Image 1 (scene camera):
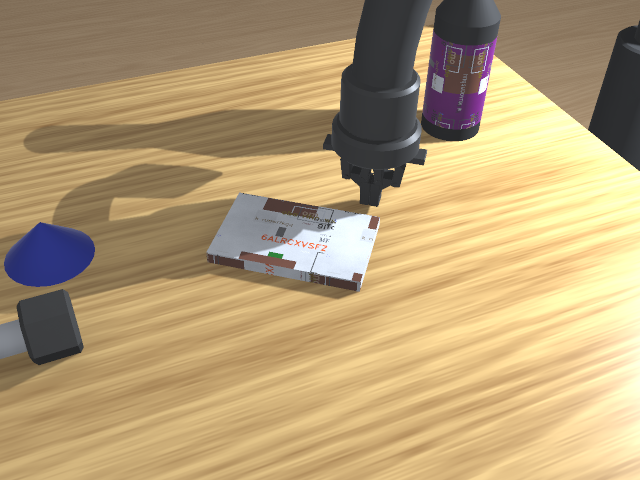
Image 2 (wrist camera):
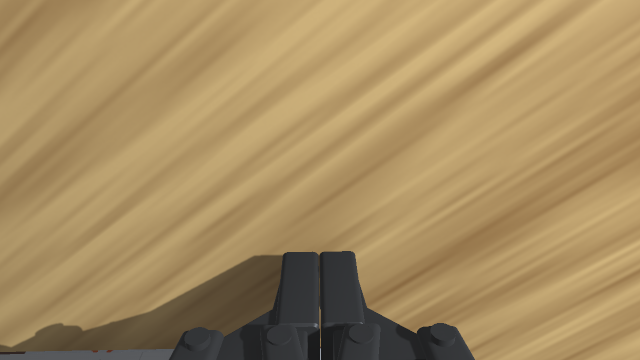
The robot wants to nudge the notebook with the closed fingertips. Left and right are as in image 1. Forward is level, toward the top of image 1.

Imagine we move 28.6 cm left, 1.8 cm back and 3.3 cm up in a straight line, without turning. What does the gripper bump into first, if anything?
Nothing
